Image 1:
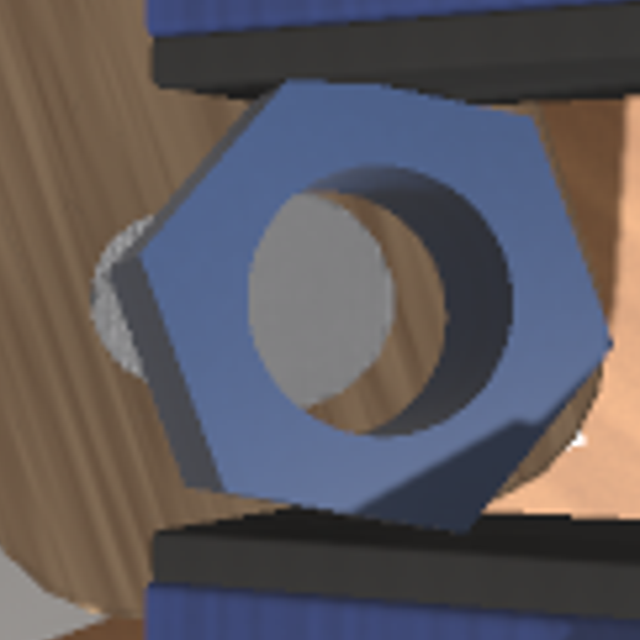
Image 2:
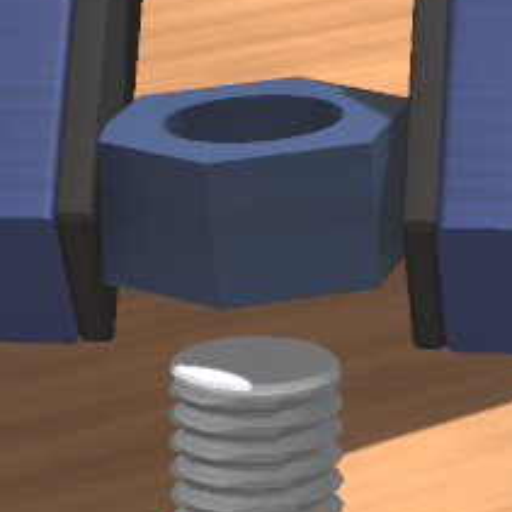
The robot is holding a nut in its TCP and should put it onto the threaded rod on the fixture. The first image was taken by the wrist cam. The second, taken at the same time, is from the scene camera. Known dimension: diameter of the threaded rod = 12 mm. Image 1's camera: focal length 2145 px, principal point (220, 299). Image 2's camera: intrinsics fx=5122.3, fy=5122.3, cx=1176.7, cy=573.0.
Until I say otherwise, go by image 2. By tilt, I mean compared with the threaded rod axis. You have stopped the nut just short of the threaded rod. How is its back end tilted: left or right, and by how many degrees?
Left, 3.9°
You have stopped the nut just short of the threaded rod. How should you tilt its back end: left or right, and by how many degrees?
Right, 3.9°
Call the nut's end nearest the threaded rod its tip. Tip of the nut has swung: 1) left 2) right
2
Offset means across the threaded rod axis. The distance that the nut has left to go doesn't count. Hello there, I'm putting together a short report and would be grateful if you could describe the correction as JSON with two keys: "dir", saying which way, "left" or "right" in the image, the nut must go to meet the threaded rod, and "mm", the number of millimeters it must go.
{"dir": "left", "mm": 0.8}
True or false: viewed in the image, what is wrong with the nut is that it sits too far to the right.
True
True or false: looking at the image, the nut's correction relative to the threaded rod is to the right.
False
